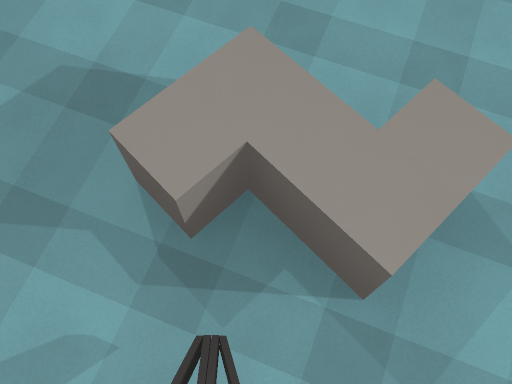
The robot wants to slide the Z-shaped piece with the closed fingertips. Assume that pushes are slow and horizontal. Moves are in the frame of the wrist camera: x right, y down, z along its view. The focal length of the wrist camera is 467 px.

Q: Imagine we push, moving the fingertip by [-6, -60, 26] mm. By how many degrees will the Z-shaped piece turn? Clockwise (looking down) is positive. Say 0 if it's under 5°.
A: 34

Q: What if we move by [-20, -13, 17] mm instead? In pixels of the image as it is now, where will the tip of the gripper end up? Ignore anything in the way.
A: [145, 274]
